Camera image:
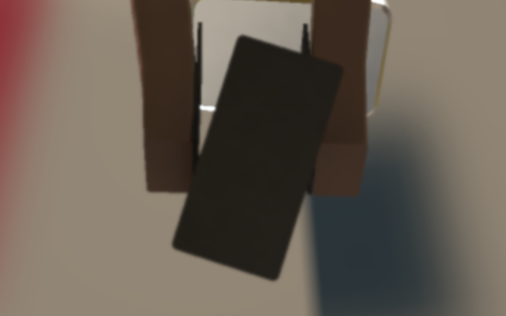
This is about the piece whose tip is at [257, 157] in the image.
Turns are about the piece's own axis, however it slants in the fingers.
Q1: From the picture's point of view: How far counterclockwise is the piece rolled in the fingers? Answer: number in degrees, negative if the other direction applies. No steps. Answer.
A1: -17
